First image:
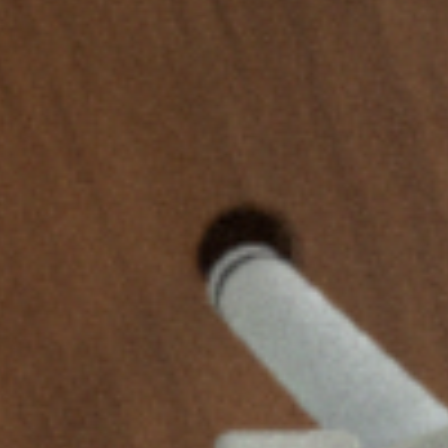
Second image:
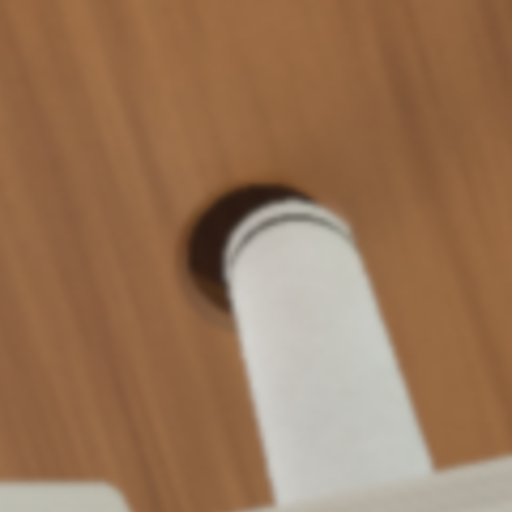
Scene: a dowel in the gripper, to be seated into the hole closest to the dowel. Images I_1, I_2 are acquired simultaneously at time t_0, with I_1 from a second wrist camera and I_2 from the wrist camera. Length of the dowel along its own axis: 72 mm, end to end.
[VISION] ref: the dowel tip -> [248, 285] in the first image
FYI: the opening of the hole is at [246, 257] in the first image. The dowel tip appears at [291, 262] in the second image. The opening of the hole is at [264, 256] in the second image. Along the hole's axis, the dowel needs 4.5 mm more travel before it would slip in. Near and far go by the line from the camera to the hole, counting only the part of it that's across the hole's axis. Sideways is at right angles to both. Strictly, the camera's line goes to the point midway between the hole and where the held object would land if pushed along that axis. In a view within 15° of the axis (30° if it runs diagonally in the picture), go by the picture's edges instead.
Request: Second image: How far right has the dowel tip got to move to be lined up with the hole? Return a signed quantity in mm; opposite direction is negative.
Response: -1.3

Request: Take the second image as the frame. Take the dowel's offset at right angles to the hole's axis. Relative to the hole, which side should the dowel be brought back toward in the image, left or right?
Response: Left

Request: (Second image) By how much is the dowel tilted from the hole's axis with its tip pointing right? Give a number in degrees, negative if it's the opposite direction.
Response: 5

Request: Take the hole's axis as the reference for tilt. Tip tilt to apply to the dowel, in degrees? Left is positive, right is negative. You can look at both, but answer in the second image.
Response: +5°
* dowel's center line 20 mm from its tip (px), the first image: [325, 362]
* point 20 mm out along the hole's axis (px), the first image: [299, 331]
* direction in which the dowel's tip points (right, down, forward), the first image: [-0.15, -0.29, 0.95]
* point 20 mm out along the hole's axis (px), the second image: [330, 376]
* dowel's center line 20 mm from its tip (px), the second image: [326, 387]
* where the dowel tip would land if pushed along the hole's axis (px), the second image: [277, 237]
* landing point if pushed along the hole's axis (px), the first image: [238, 270]

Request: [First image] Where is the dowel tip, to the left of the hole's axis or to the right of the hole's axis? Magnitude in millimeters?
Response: 0.7 mm left

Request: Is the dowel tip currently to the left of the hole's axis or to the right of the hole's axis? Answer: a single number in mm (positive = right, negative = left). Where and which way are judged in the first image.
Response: -0.7

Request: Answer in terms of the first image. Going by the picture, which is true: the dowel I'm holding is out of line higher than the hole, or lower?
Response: lower
